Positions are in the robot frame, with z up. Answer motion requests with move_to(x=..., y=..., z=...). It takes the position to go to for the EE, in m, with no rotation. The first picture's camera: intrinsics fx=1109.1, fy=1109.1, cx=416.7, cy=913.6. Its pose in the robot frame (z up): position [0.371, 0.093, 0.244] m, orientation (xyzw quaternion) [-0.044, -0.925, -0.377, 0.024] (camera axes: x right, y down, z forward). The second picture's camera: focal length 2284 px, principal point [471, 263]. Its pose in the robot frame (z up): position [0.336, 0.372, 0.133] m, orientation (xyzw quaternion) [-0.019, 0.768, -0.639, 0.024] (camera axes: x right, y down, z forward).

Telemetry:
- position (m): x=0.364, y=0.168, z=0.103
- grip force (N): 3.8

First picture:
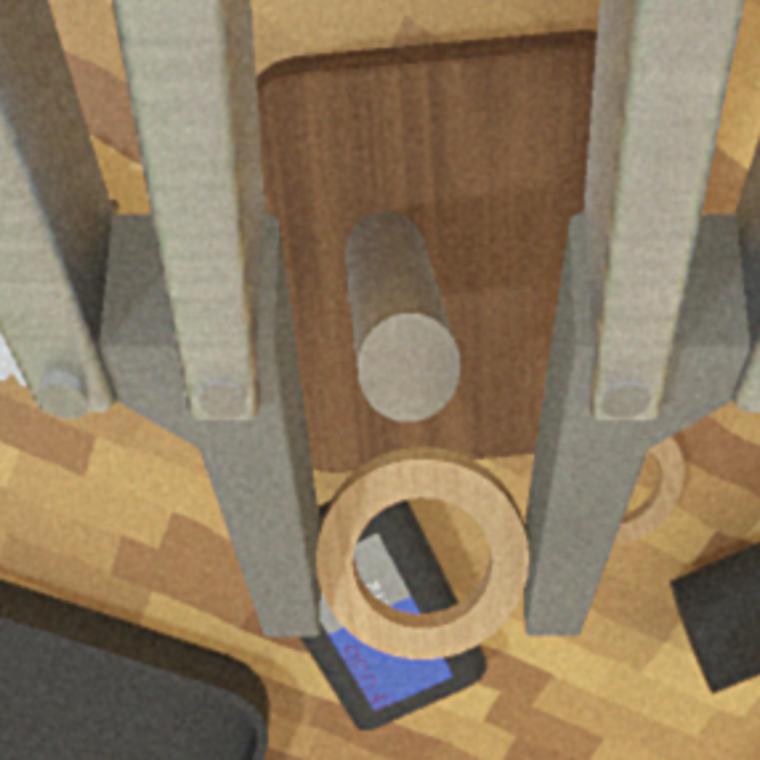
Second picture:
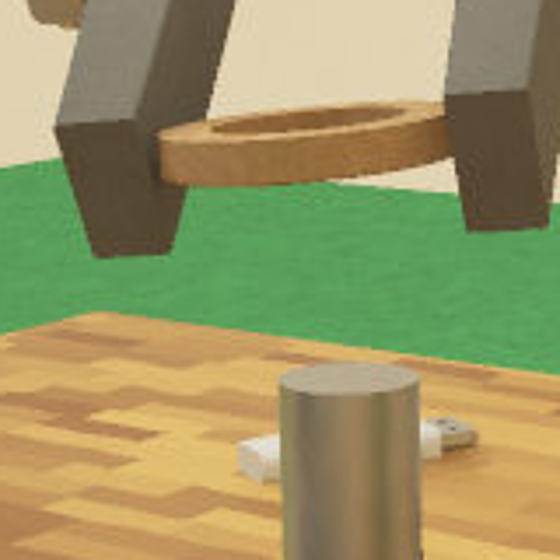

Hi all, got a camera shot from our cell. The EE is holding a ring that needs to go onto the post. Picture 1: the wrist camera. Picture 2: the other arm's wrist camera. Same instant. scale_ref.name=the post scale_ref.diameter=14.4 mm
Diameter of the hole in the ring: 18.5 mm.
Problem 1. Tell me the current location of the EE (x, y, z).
x=0.364, y=0.168, z=0.103
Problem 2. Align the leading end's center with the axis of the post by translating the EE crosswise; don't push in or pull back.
move_to(x=0.363, y=0.153, z=0.103)
